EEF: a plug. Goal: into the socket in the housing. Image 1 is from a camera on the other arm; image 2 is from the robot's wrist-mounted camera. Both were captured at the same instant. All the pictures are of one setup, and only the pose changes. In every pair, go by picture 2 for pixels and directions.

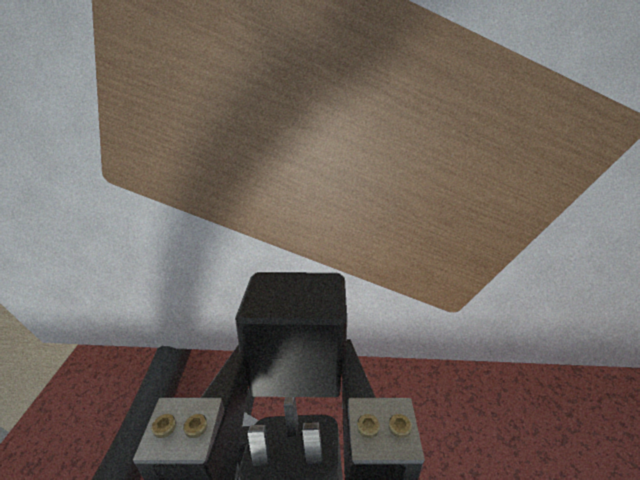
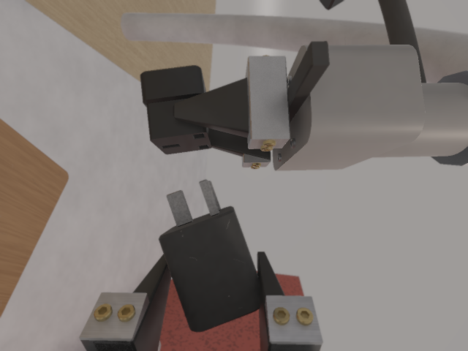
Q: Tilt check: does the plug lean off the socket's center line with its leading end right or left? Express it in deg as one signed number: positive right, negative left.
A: -12.3
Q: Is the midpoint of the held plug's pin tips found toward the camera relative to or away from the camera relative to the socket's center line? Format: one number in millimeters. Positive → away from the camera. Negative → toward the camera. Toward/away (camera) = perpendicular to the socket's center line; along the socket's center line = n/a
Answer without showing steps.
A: -5
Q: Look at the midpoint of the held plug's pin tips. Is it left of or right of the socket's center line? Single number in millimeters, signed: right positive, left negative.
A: -1
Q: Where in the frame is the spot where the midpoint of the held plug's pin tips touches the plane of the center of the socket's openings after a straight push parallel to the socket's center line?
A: (182, 142)
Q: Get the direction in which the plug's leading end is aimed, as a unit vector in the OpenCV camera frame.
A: [-0.34, -0.94, 0.03]
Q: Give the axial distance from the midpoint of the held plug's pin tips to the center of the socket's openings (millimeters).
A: 24 mm

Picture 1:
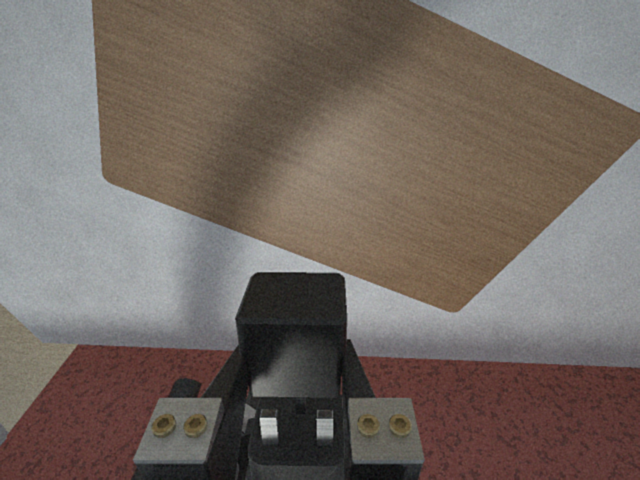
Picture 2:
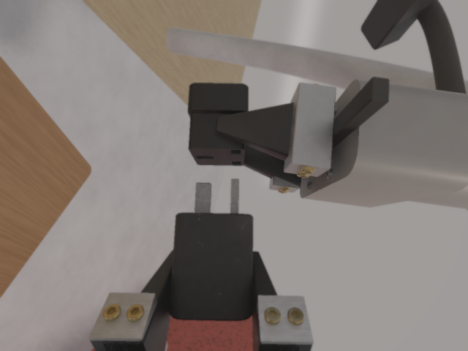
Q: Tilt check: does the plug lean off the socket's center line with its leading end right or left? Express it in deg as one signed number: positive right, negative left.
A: 0.0
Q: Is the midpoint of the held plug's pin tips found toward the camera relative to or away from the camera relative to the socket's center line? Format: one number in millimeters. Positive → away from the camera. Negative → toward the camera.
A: 0
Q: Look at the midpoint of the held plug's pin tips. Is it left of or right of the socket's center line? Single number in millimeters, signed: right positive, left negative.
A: 0
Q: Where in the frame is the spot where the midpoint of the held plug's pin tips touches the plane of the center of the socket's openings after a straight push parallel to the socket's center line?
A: (218, 158)
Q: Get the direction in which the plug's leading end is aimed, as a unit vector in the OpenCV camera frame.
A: [0.02, -0.98, 0.21]
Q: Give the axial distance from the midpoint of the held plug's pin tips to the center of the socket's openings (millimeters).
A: 14 mm

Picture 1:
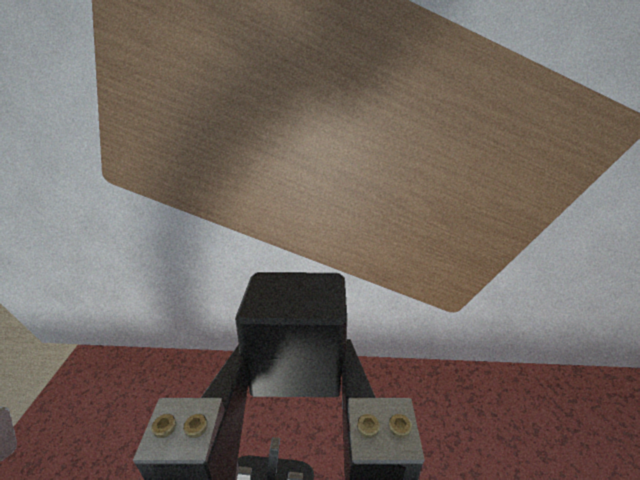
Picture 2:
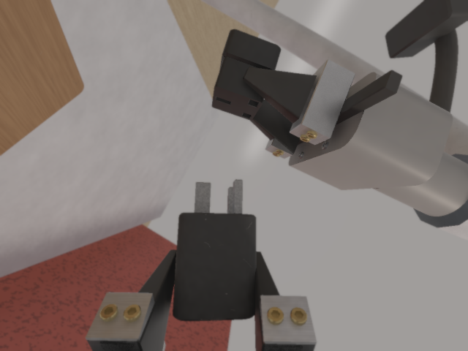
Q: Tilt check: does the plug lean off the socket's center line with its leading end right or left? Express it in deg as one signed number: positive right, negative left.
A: -14.8
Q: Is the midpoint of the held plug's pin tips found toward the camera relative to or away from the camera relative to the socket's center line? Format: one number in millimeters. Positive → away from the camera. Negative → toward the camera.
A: -12
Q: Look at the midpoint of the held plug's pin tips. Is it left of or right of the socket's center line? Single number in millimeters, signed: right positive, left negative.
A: 4
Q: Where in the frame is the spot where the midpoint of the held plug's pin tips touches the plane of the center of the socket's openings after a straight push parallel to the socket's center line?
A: (243, 99)
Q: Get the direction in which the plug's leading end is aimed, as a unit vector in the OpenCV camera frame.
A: [0.02, -0.98, 0.21]
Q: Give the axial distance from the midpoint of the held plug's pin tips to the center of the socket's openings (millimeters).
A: 50 mm

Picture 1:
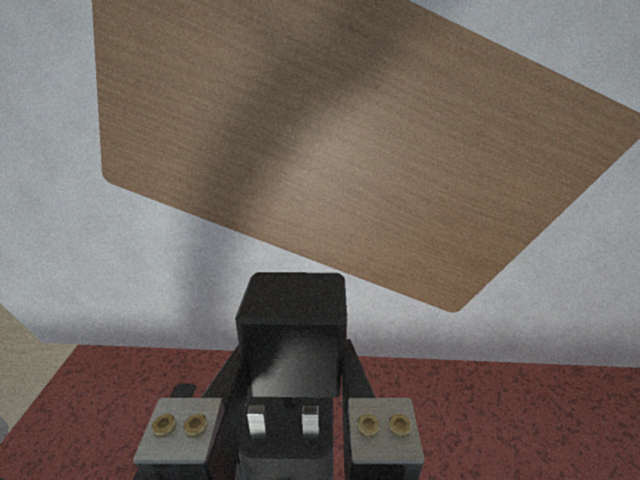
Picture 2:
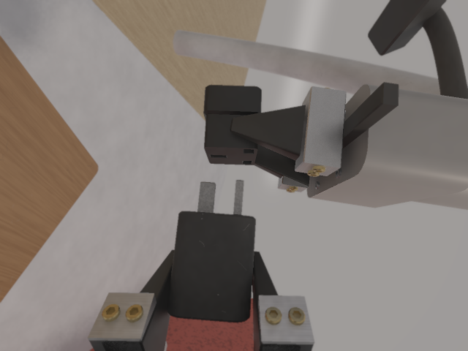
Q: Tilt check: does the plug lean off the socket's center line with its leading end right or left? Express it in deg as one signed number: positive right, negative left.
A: 2.2
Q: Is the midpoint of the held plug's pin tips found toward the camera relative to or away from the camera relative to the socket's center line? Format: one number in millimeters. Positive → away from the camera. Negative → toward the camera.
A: -6
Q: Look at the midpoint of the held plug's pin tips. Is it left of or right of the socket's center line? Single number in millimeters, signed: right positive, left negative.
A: -4
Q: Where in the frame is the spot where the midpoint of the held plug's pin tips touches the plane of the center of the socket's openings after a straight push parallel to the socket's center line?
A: (223, 153)
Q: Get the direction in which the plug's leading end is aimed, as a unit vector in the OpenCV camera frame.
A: [0.08, -0.98, 0.21]
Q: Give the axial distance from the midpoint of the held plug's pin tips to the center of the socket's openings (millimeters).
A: 17 mm

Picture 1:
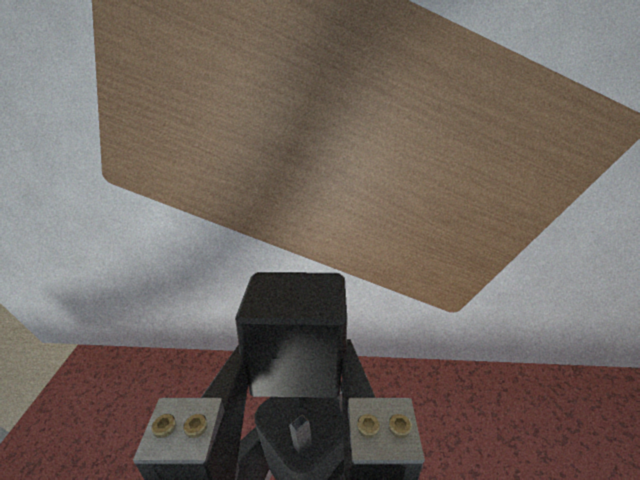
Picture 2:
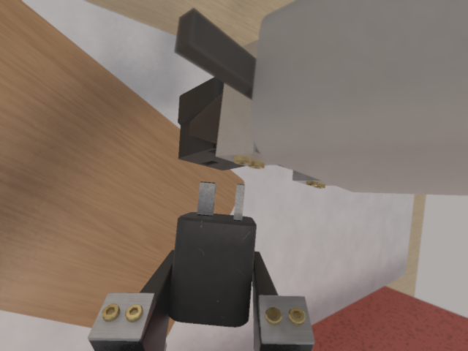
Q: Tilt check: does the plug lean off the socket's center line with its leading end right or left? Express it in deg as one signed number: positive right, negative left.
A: 3.5
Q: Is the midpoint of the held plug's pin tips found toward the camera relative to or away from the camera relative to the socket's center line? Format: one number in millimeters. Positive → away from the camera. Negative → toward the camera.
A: 2
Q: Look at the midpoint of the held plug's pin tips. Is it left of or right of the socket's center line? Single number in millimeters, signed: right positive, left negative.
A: 2
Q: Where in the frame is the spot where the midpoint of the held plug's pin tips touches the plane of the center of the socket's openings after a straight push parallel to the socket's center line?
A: (223, 162)
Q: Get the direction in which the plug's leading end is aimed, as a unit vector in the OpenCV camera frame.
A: [0.09, -0.99, 0.07]
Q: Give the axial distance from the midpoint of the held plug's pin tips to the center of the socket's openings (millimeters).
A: 11 mm
